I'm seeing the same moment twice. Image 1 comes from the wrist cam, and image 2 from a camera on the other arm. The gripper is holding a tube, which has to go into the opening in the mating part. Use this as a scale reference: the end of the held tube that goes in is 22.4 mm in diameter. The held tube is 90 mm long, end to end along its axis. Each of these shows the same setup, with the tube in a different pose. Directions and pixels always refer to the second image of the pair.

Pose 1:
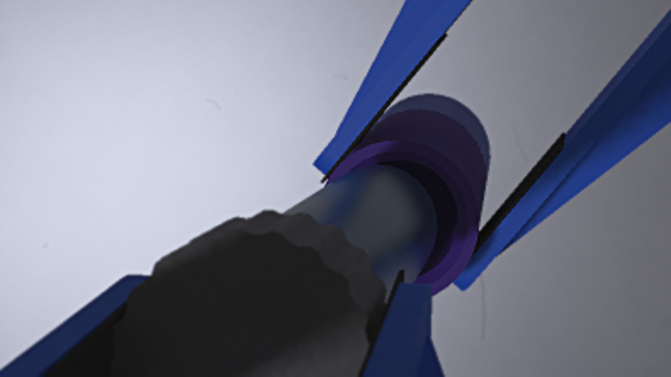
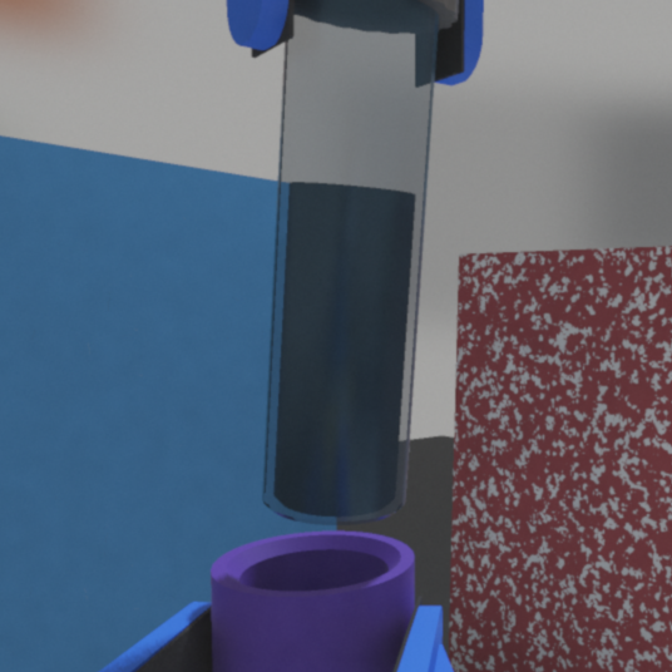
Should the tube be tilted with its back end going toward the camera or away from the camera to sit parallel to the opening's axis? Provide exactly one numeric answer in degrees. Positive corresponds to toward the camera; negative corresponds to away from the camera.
-4
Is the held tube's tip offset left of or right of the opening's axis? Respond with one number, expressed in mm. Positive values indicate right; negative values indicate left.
+3.1
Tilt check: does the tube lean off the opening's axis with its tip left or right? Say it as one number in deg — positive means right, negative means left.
-4
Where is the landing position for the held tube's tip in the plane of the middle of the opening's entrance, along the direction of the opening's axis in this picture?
[335, 559]
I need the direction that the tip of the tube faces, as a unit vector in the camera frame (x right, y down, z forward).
[-0.08, 0.99, 0.11]

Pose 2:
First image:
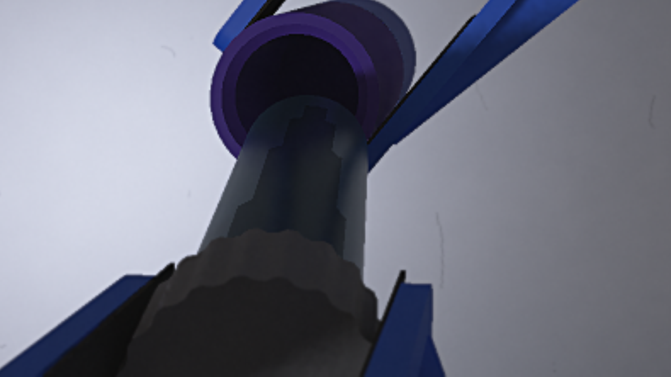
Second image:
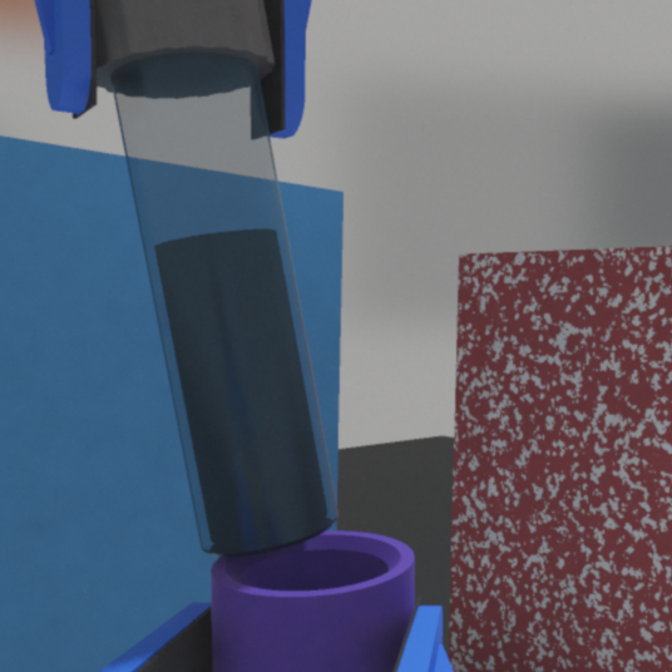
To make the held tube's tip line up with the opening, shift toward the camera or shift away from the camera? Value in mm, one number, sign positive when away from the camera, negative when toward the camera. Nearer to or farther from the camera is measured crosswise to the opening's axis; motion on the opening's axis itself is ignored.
-7.9
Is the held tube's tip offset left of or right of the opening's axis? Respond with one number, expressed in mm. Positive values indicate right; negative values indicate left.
-6.8
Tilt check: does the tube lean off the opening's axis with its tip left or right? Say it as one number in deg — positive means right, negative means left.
+9
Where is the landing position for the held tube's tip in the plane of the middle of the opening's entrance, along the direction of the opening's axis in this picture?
[272, 548]
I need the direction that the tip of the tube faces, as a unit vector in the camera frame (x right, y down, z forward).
[0.16, 0.98, 0.06]

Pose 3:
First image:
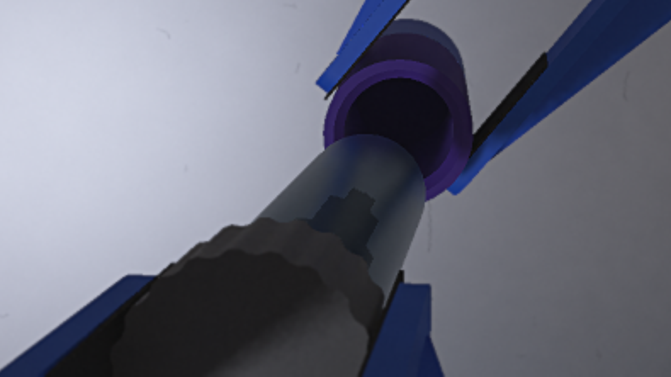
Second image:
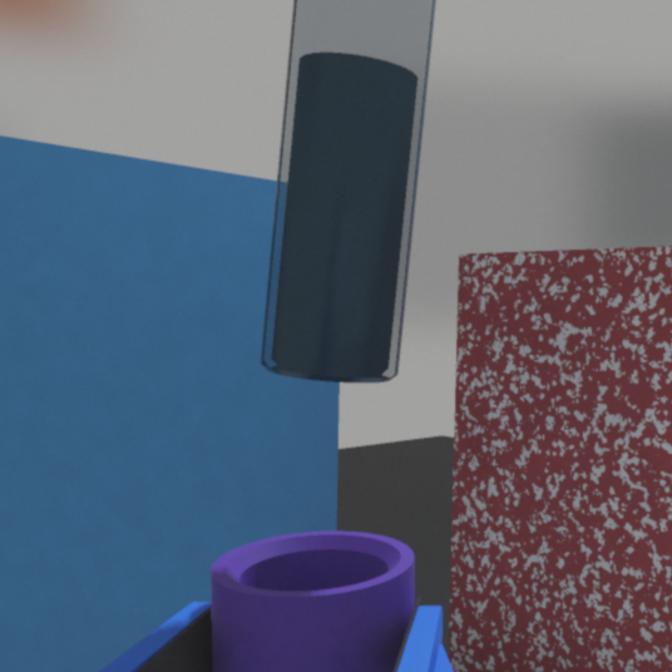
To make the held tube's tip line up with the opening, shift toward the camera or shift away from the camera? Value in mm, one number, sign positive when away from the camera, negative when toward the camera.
-6.3
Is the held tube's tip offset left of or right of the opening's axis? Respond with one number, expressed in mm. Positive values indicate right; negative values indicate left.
+2.5
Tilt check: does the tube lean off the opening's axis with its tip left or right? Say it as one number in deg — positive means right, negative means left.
-6
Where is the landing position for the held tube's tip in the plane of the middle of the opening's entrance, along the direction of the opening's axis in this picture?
[331, 546]
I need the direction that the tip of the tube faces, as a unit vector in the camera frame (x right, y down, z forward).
[-0.11, 0.99, 0.06]

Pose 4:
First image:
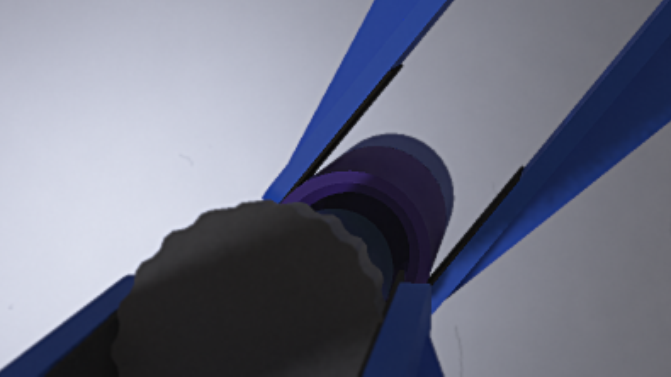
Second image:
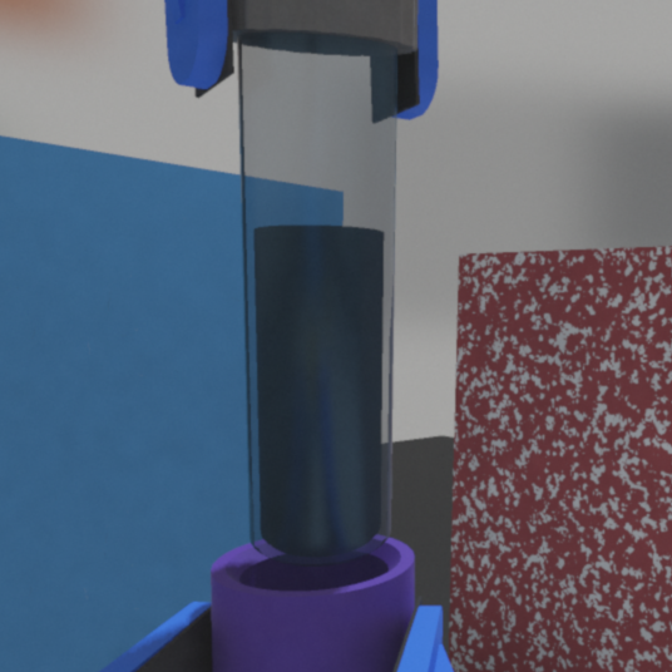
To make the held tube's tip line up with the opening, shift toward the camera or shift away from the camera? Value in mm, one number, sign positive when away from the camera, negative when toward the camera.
-2.8
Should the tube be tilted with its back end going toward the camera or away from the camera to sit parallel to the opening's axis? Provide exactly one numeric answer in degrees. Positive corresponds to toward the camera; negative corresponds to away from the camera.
-9
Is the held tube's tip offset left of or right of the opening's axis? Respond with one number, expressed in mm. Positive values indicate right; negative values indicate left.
+1.0
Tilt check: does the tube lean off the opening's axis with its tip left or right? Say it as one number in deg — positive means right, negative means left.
0
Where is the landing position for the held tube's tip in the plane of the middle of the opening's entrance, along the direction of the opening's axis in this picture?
[321, 554]
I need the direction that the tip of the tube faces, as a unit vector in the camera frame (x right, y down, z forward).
[-0.04, 0.98, 0.21]
